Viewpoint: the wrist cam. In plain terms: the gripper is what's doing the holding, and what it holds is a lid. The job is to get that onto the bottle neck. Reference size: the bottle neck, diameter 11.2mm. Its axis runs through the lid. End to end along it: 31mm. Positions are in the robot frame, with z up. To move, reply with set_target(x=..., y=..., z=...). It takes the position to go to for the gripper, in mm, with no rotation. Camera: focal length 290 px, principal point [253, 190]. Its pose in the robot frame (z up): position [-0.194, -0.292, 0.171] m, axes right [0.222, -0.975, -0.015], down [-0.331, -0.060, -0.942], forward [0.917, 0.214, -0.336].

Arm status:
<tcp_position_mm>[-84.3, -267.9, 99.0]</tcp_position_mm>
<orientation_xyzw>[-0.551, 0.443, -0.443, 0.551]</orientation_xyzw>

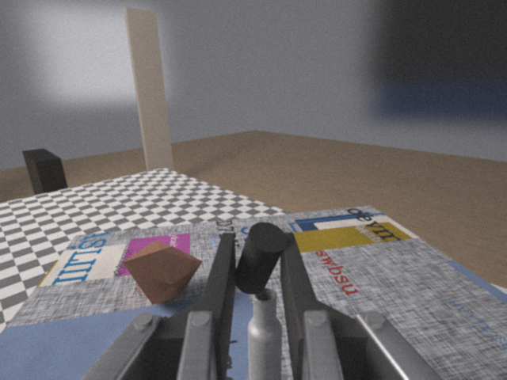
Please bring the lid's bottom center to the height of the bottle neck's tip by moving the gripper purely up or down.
set_target(x=-84.3, y=-267.9, z=90.2)
